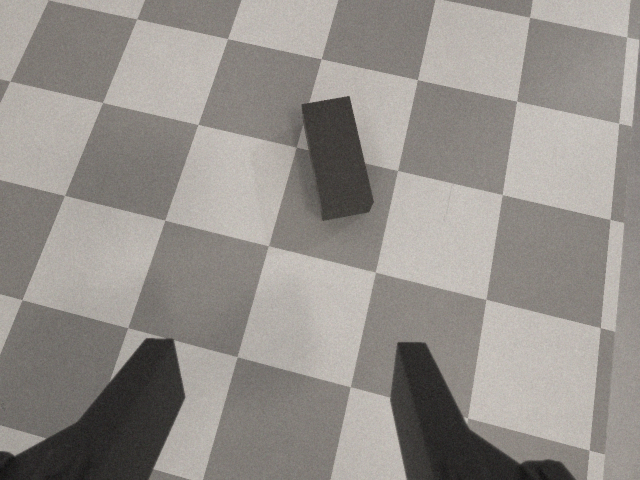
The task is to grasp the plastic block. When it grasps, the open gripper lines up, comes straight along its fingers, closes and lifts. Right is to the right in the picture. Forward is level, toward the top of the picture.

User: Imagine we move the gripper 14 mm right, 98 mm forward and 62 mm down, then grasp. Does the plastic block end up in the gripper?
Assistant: Yes

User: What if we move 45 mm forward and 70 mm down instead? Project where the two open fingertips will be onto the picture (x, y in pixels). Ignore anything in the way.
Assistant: (241, 253) and (361, 255)

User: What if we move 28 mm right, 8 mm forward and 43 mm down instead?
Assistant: (291, 332) and (440, 334)
